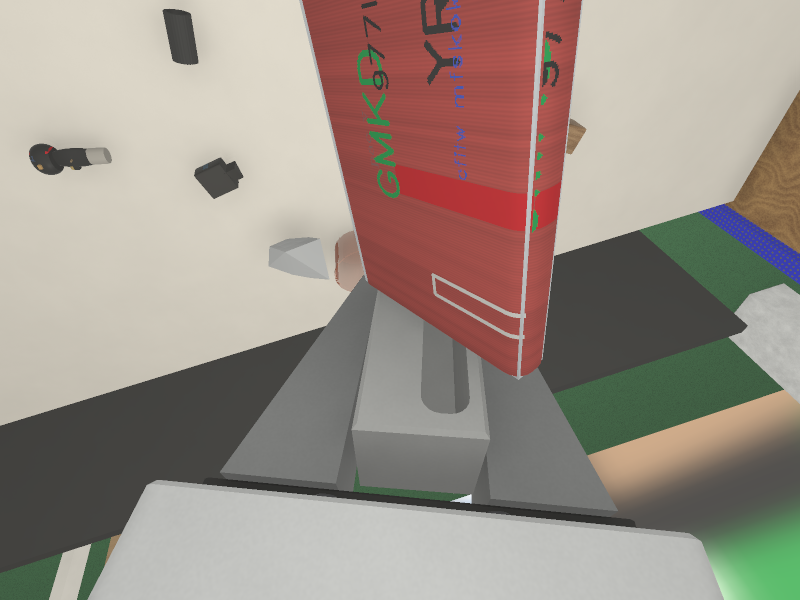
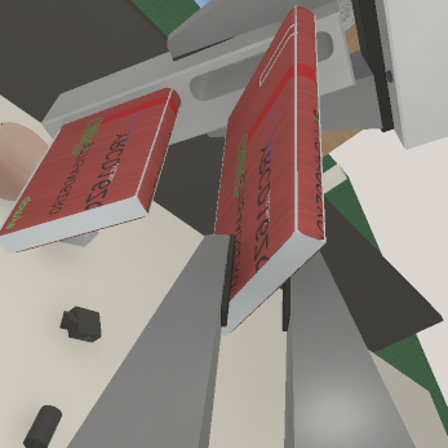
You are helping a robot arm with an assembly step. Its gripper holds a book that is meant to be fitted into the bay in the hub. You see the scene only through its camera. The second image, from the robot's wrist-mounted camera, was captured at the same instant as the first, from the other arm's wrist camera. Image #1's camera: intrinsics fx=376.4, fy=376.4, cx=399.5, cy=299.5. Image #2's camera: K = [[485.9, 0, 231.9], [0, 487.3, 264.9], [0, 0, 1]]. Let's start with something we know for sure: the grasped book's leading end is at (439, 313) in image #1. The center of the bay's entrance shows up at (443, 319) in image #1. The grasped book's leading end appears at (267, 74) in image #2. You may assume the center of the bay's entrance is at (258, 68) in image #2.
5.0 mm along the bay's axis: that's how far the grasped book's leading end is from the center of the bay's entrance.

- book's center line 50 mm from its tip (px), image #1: (418, 114)
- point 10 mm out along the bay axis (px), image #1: (446, 292)
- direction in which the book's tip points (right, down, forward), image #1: [0.14, 0.80, 0.59]
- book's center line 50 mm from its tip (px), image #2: (262, 161)
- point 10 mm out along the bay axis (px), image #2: (258, 79)
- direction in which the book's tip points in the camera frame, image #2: [0.07, -0.82, 0.57]
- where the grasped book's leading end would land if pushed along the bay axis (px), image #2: (267, 69)
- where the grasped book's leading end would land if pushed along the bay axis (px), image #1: (438, 326)

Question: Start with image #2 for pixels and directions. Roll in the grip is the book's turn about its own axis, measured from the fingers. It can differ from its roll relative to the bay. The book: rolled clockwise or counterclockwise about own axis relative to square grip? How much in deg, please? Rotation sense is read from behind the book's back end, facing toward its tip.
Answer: clockwise, 25°

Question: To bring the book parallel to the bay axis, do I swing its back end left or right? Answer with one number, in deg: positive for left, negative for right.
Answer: 0

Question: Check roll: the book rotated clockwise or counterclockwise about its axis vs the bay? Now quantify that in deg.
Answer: counterclockwise, 43°

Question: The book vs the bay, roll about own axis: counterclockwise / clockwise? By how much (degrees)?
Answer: counterclockwise, 43°

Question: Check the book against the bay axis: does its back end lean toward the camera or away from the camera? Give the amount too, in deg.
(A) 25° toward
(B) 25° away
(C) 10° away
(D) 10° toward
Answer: C

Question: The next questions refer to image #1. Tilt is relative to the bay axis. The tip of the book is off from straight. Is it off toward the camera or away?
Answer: toward

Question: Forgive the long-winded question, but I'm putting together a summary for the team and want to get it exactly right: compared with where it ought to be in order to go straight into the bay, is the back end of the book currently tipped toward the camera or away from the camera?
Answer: Away
